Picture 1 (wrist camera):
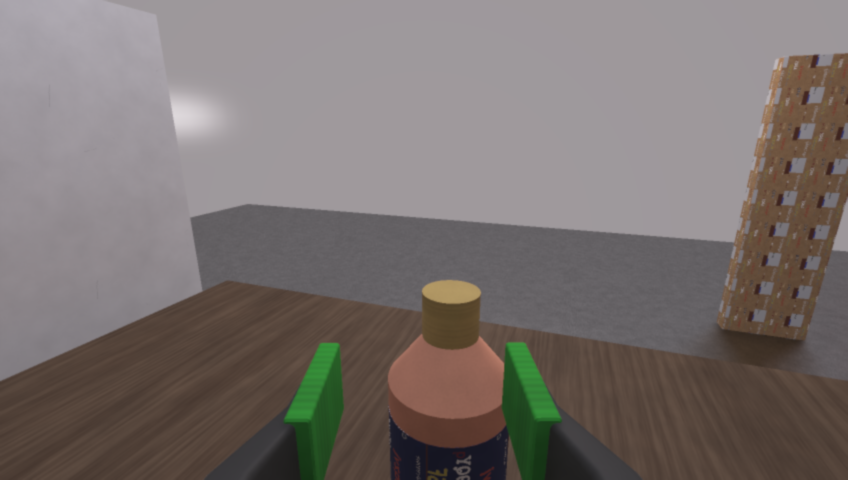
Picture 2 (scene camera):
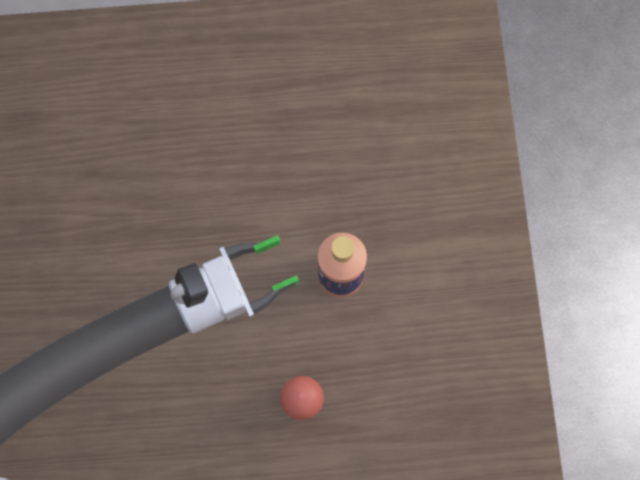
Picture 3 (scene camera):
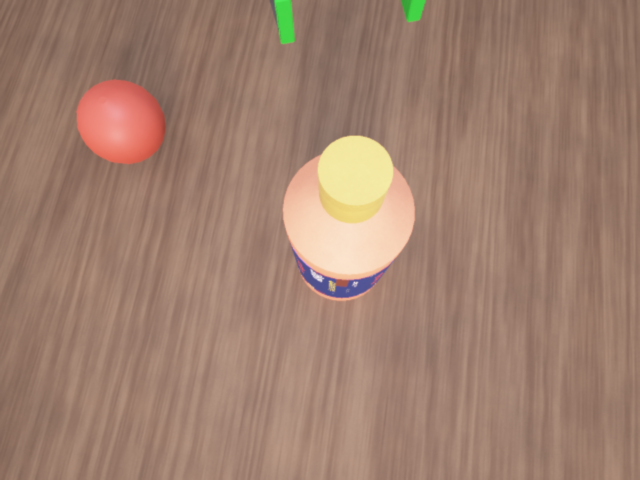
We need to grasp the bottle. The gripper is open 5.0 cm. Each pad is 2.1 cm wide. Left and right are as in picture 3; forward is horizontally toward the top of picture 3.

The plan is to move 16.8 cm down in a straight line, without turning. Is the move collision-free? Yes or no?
No
